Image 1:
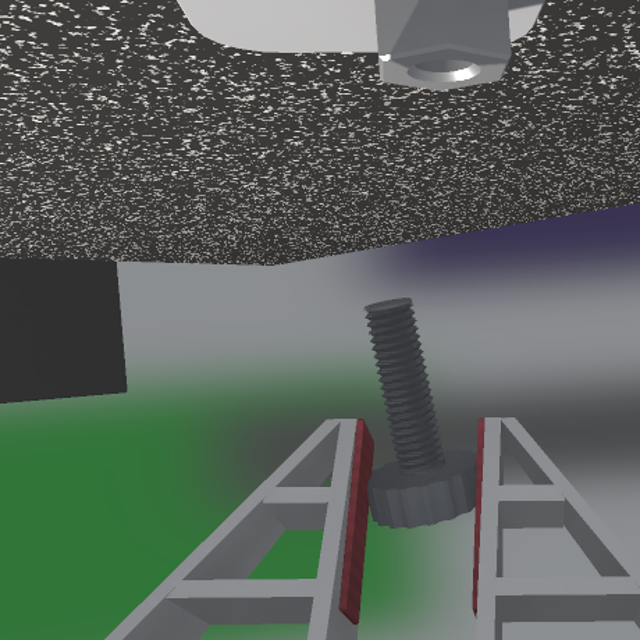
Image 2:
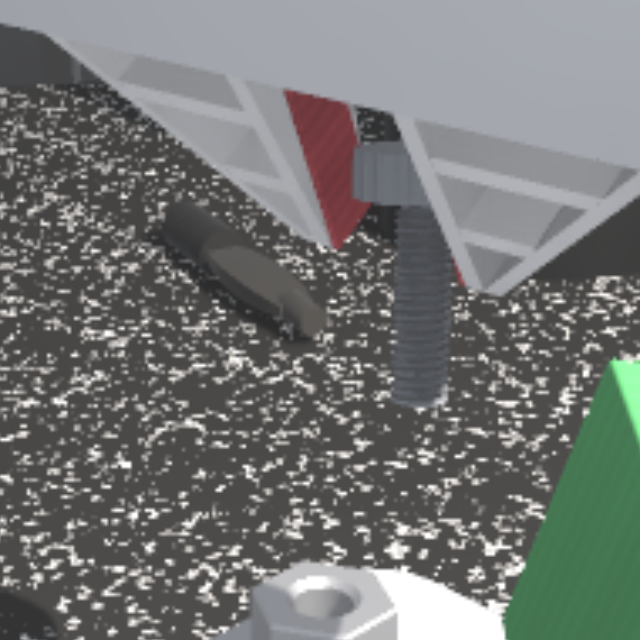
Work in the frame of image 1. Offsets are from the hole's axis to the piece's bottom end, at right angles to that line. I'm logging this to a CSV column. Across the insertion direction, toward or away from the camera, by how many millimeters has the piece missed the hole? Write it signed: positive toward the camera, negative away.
-4
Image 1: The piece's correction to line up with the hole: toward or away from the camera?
Toward
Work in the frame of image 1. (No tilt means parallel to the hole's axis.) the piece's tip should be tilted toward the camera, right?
no
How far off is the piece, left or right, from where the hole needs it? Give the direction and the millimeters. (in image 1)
8 mm left
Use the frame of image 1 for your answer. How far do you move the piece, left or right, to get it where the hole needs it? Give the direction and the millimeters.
8 mm right
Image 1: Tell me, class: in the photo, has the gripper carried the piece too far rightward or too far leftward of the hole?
It has carried it too far leftward.
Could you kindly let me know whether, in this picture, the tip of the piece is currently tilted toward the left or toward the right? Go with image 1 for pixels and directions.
The tip is tilted toward the left.
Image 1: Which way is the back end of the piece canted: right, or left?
It's canted right.
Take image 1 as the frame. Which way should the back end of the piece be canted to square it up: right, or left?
It should be canted left.
